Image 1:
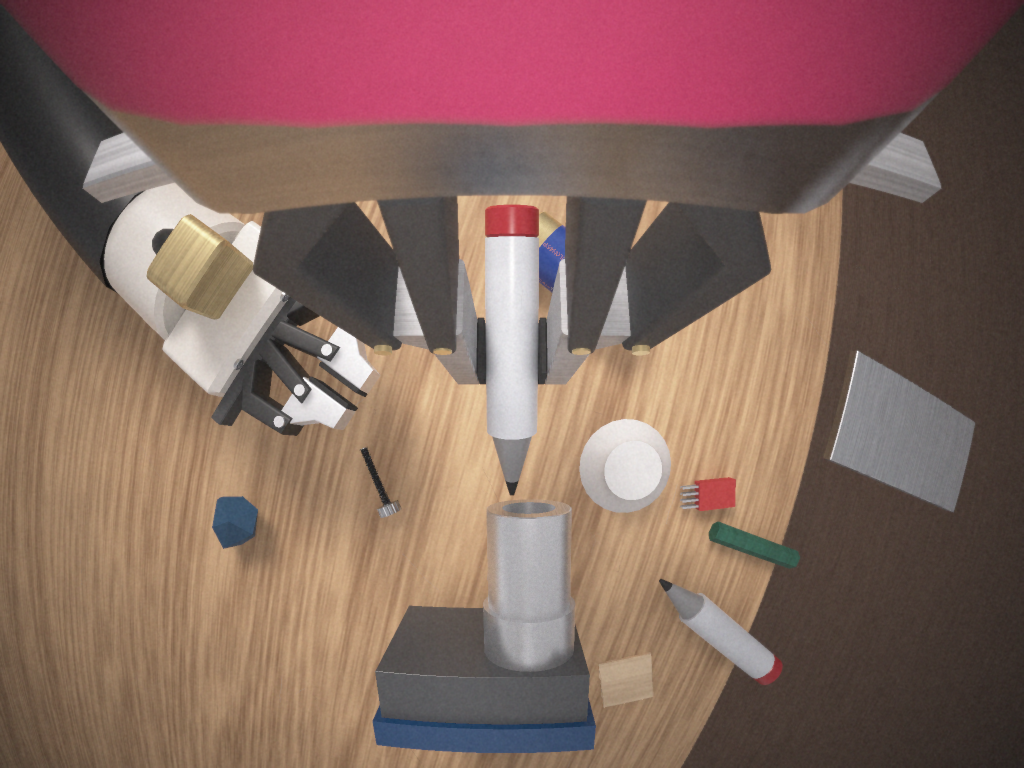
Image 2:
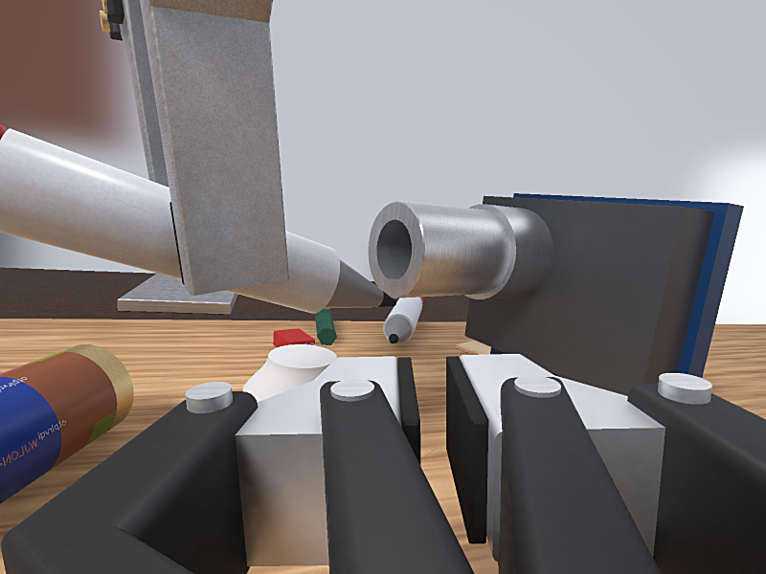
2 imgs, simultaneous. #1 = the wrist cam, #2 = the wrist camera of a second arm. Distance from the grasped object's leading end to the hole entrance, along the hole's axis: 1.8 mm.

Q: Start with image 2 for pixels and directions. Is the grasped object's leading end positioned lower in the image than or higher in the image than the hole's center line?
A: Lower
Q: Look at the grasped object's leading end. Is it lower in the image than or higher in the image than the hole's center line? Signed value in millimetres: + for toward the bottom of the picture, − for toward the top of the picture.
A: 16.8
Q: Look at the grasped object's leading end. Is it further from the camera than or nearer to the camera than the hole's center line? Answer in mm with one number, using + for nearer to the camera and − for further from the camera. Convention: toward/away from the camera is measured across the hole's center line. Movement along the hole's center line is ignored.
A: 2.9
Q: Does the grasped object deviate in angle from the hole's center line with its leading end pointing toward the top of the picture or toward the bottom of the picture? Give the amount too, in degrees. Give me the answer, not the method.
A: Down, 17 degrees
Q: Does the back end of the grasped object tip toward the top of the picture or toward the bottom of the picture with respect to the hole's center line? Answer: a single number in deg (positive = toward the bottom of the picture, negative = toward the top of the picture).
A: -17
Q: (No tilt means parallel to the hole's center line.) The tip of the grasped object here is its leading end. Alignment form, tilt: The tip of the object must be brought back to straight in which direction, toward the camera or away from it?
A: The tip must be brought back 3° toward the camera.
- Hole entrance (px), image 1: (528, 507)
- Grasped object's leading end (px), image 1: (512, 494)
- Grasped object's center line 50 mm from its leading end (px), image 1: (512, 370)
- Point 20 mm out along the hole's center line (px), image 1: (528, 453)
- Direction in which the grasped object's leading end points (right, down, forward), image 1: [0.00, 0.97, 0.25]
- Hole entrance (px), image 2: (393, 250)
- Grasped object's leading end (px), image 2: (394, 303)
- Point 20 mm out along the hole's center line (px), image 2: (337, 248)
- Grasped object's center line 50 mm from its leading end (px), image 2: (240, 255)
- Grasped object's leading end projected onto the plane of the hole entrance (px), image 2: (399, 303)
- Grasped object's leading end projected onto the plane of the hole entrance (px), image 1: (512, 499)
